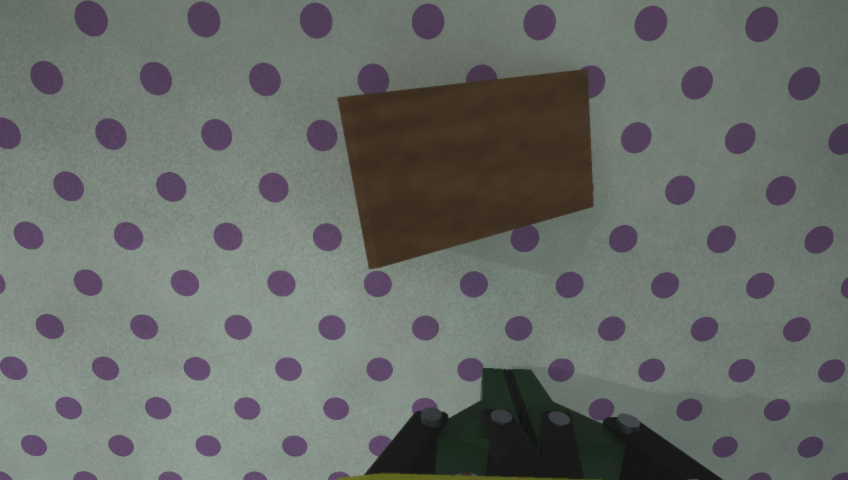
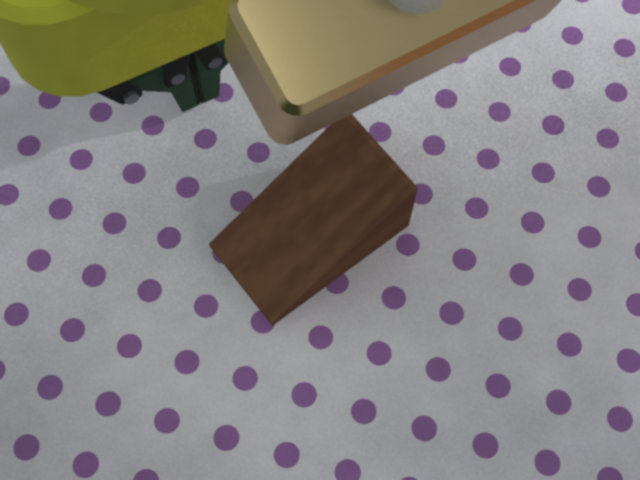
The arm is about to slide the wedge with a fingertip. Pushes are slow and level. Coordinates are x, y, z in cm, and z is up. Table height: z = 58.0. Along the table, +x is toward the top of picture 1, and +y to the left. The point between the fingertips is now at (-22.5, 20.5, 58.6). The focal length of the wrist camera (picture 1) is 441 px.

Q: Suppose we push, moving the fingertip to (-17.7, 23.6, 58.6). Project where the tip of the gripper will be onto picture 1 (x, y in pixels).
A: (389, 213)

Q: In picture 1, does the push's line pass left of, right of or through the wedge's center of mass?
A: Left of it

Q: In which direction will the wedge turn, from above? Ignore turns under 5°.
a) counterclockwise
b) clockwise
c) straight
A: b

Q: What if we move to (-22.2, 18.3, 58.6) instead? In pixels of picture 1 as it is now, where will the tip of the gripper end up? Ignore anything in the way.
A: (585, 374)

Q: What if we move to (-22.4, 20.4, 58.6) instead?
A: (510, 382)

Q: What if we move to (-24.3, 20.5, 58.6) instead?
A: (502, 439)

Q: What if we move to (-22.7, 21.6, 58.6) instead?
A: (464, 390)
